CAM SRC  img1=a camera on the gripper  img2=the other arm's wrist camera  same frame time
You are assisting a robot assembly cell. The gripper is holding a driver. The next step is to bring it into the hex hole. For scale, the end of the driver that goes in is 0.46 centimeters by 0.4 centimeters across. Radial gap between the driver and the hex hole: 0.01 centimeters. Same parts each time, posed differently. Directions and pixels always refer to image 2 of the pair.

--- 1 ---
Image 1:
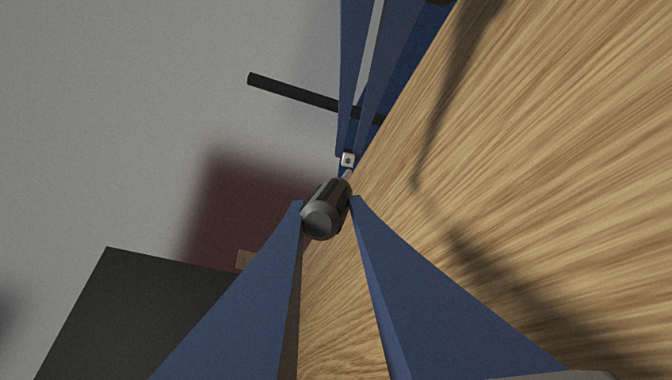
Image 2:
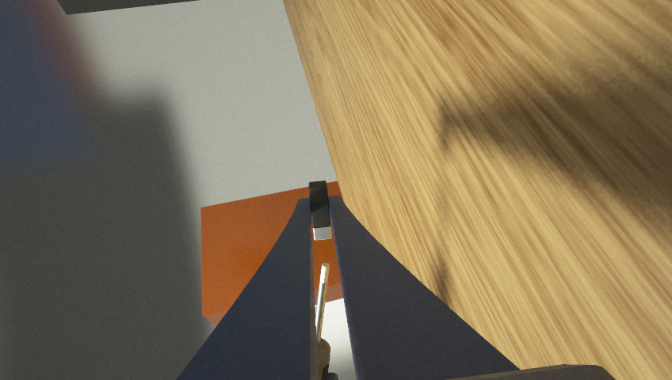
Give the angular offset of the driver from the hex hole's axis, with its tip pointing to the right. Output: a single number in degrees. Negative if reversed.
11

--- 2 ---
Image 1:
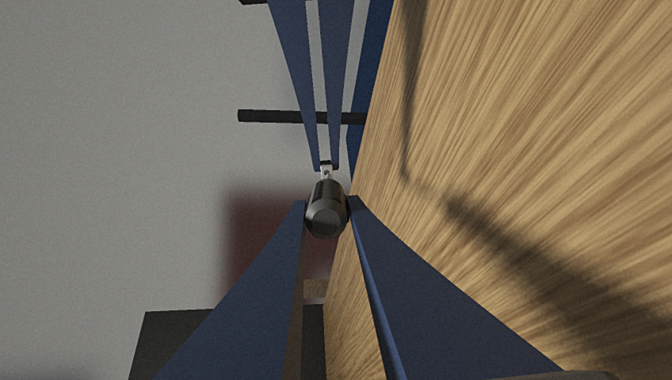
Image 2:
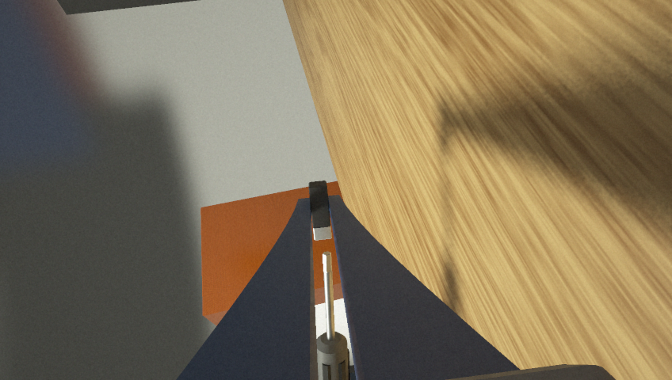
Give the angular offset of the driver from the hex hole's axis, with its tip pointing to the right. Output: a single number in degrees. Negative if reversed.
3

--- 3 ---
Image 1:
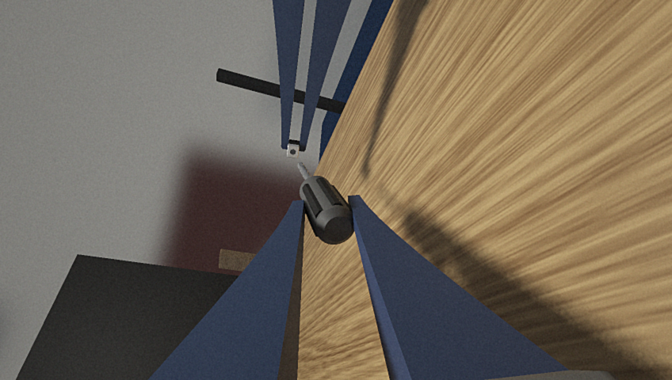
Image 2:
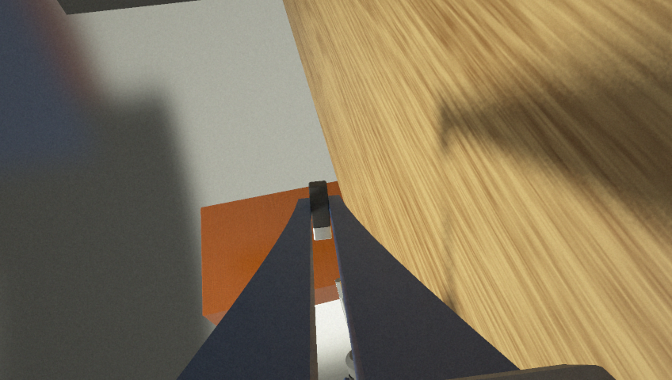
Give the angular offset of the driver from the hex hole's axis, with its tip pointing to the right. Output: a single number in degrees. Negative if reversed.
-9
